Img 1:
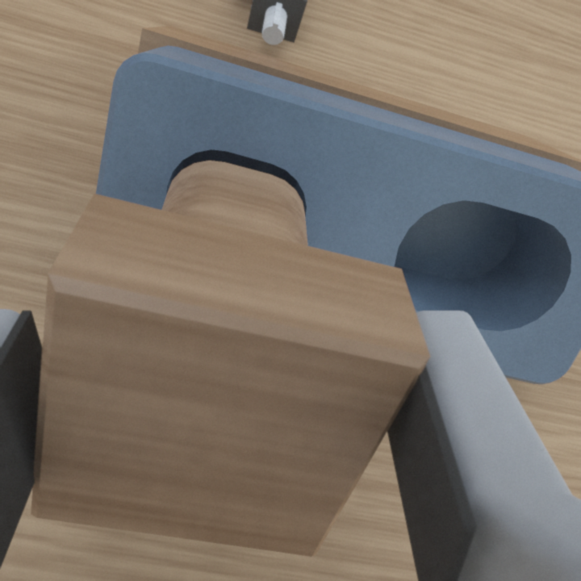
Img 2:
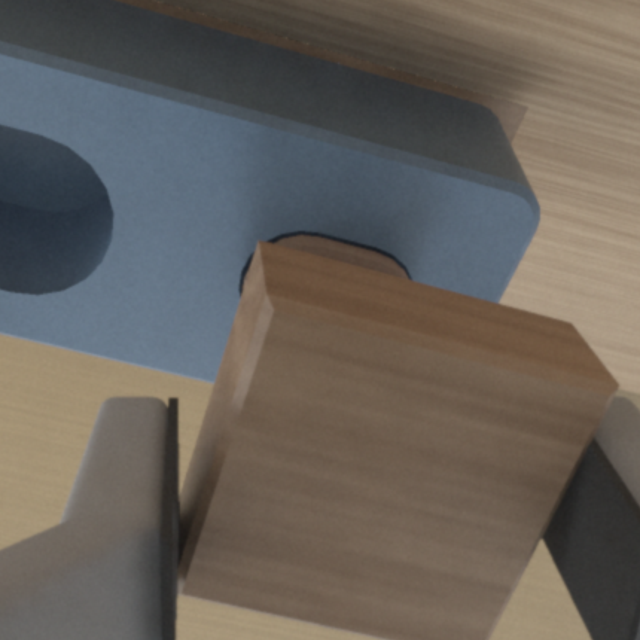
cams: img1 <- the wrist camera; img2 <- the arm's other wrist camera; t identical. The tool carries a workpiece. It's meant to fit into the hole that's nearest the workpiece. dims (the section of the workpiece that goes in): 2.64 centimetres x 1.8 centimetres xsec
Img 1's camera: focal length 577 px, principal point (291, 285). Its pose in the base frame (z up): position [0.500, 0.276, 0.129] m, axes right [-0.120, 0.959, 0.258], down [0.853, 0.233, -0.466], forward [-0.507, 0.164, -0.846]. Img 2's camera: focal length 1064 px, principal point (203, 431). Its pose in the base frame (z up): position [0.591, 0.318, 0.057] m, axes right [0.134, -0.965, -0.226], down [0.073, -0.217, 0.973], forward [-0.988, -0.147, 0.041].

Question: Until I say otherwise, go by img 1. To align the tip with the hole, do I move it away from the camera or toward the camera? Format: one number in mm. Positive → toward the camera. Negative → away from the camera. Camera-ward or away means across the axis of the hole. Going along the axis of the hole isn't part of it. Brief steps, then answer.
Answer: Img 1: tip at (236, 208), hole at (237, 204)
Img 2: tip at (327, 297), hole at (326, 292)
Let g be the gap along the axis, d the offset away from img 1's camera, and s the offset to the right in img 1
s ≈ 0.0 mm
In img 1 it looks 0.7 mm out along the axis: 0.29 g + 0.96 d = 0.7
In img 2 it looks 0.6 mm out along the axis: 0.53 g - 0.81 d - 0.26 s = 0.6
Solving: g = 1.5 mm, d = 0.3 mm
So: +0.3

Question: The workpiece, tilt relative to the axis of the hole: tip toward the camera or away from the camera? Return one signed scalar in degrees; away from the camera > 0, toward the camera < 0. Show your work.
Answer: If it were straight, the workpiece would be seen about 17° from end-on
It's seen about 28° from end-on
Its tail end leans 28 - 17 = 11° away from the camera, so its tip points toward the camera
So: -11

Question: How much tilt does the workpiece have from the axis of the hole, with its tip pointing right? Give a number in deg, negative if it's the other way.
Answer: 0

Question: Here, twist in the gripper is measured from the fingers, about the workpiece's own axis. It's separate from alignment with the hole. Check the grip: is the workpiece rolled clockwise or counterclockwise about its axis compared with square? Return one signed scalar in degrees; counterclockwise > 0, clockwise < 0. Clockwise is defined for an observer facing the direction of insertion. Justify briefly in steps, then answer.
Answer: Across its tip, its midline runs from (175, 192) to (295, 223)
Square in the fingers, that would run from (174, 207) to (298, 208)
So it's rolled about 15° clockwise
So: -15
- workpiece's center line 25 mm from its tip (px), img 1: (228, 282)
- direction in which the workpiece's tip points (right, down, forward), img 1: [-0.03, -0.57, 0.82]
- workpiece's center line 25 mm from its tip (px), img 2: (347, 367)
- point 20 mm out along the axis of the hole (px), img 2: (336, 368)
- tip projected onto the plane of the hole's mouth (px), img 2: (326, 291)
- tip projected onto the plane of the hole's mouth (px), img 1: (237, 205)
